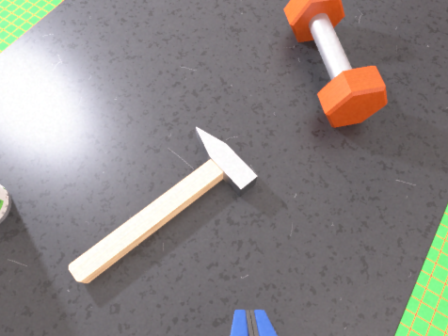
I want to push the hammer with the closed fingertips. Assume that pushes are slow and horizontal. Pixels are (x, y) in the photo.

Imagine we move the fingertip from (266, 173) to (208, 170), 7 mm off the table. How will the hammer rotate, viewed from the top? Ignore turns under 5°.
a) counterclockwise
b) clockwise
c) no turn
b
